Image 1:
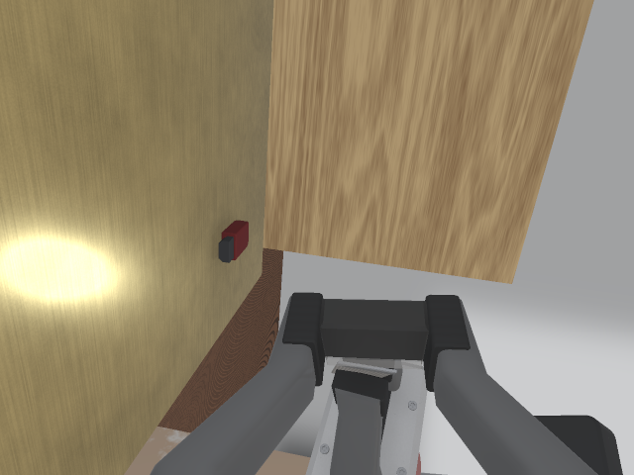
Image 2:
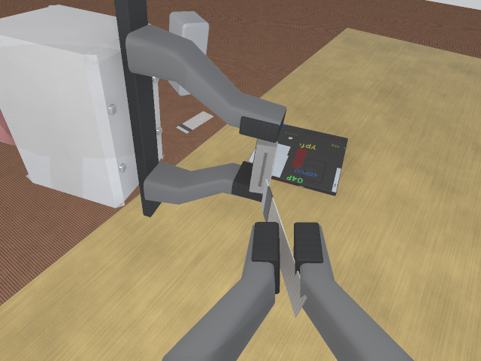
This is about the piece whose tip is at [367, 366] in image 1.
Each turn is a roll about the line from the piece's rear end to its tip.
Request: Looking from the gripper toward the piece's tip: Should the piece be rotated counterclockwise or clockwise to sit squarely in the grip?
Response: counterclockwise
